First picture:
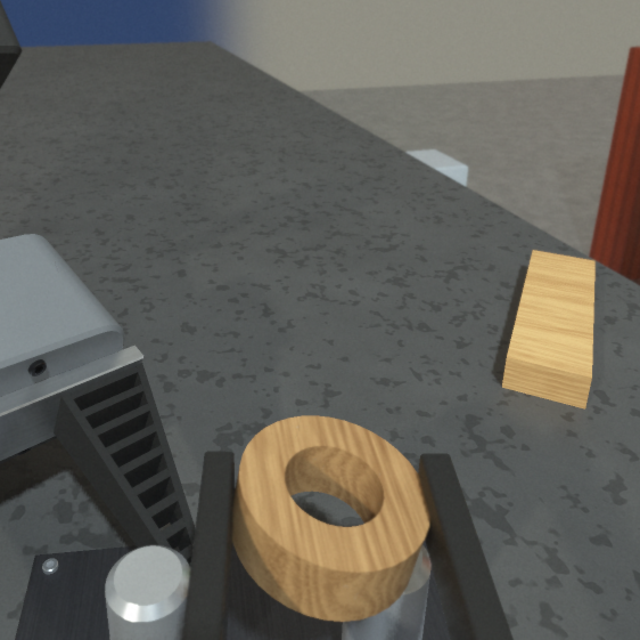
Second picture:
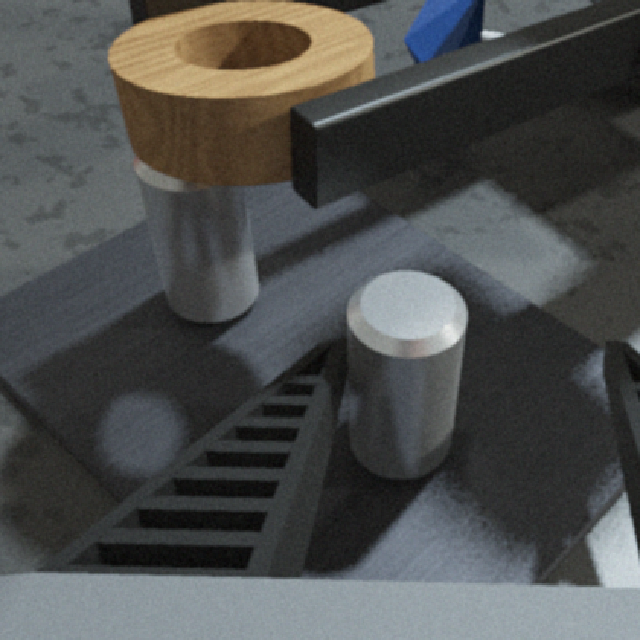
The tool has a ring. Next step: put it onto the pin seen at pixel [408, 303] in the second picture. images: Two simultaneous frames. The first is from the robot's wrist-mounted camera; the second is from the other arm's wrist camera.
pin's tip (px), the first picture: (148, 574)
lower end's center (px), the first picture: (321, 530)
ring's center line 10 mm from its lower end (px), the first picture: (330, 496)
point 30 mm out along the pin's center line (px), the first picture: (139, 464)
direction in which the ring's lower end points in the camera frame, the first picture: [-0.15, 0.91, 0.39]
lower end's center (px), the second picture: (256, 127)
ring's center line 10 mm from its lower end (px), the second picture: (247, 66)
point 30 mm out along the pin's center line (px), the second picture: (417, 137)
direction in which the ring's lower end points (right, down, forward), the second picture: [-0.01, 0.76, 0.66]
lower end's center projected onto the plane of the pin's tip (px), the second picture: (262, 184)
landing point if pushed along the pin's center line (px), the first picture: (319, 570)
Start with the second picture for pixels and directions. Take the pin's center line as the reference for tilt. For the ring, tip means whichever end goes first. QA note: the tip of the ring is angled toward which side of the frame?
Right
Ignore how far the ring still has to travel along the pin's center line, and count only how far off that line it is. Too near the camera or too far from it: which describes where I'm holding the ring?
Too far from it.
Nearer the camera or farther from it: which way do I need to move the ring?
Nearer the camera.
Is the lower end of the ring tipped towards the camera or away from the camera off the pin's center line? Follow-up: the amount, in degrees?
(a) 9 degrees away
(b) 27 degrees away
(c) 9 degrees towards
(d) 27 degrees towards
c
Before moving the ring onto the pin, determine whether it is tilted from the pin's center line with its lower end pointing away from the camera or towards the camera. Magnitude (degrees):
9 degrees towards
